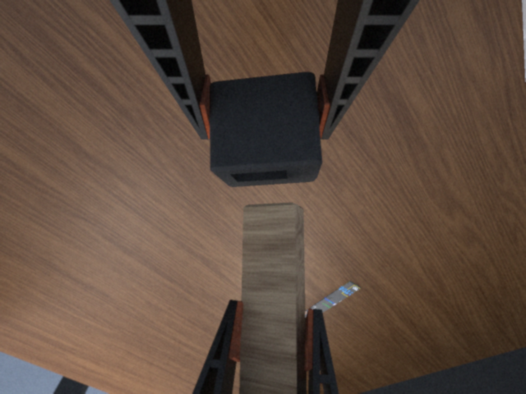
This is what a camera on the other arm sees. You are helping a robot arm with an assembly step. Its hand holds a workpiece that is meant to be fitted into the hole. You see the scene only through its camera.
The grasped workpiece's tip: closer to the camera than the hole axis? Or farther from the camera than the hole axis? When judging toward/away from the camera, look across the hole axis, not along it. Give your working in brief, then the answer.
Leading end at (274, 205), hole at (260, 176)
Gap along the axis ≈ 10.8 mm
Pushed straight in, it lands at (272, 178)
Its miss has a component of 2.1 px farther from the camera
Scale that way ≈ 0.63 px/mm
Offset = 2.1 / 0.63 = 3.3 mm
Answer: farther
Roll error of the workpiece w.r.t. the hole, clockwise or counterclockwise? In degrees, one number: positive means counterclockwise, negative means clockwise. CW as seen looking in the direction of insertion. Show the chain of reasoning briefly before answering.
Across its leading end, its midline runs from (253, 206) to (296, 204)
Matched to the hole, that would run from (251, 205) to (297, 205)
So it's rolled about 16° counterclockwise
Answer: 16
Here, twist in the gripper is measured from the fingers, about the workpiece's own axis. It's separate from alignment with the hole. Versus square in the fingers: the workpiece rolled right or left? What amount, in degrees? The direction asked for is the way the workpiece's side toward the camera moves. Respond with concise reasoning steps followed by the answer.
Across its leading end, its midline runs from (253, 206) to (296, 204)
Square in the fingers, that would run from (251, 205) to (297, 205)
So it's rolled about 16° left
Answer: left, 16 deg
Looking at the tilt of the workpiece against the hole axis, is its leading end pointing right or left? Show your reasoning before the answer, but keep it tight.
Leading end at (274, 205)
50 mm back along its center line: (273, 345)
If it were straight, that would be at (280, 345)
The difference has a component of 7.2 px left
At about 2.83 px/mm, that's 7.2 / 2.83 = 2.5 mm
Its back end leans asin(2.5 / 50) = 3° that way, so its leading end points right
Answer: right
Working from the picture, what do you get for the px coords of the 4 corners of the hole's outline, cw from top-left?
(229, 174), (286, 170), (287, 178), (237, 182)
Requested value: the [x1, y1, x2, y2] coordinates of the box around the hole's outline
[229, 170, 287, 182]
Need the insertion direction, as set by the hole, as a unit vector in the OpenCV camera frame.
[-0.04, -0.98, 0.17]
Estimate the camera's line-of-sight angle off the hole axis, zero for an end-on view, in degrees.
76 deg
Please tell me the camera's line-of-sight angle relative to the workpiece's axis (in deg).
82 deg
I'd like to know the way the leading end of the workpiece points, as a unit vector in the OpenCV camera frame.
[0.01, -0.99, 0.17]
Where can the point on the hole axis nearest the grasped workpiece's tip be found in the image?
(261, 204)
